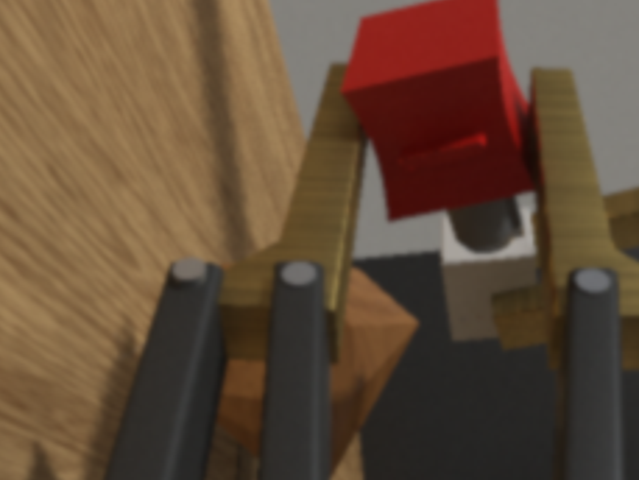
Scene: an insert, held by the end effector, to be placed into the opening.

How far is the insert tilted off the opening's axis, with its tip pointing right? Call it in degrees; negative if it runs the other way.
9
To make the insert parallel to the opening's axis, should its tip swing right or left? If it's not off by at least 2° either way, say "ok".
Left
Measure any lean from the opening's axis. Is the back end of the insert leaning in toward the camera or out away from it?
away
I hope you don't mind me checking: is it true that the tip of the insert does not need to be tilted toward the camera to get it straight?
Yes
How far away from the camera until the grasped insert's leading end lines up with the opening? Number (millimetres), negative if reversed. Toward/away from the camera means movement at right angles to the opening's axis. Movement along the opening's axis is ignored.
21.1
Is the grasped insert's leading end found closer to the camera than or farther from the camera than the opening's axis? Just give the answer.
Closer
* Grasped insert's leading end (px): (484, 231)
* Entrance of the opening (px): (486, 234)
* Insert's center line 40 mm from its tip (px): (427, 45)
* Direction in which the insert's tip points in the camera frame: [0.26, 0.85, 0.46]
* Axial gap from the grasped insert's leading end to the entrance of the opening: 18.6 mm
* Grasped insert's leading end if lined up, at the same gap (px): (478, 165)
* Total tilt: 11°
